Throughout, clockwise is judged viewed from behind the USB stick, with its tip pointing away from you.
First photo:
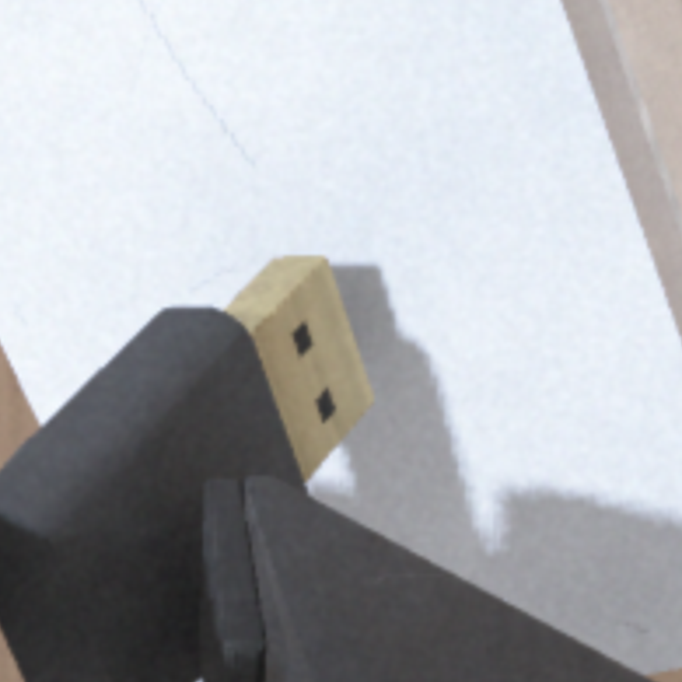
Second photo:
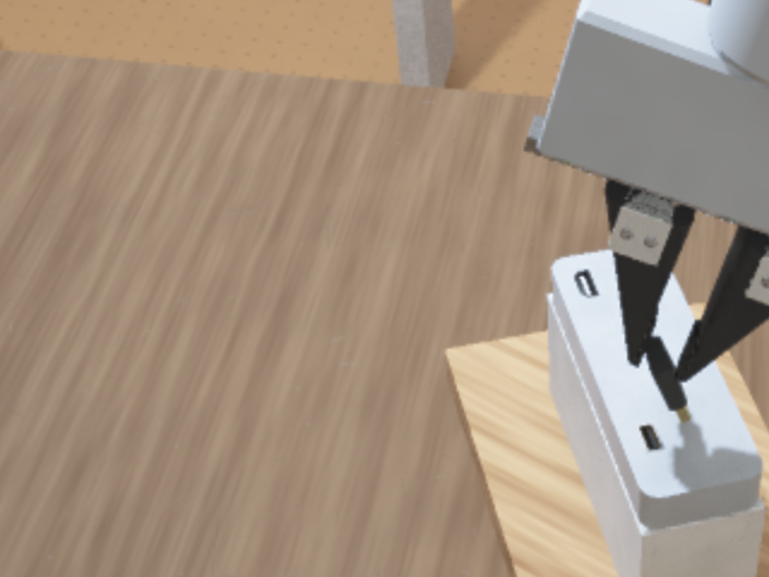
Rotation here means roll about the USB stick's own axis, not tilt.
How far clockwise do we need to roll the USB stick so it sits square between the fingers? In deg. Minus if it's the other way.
25
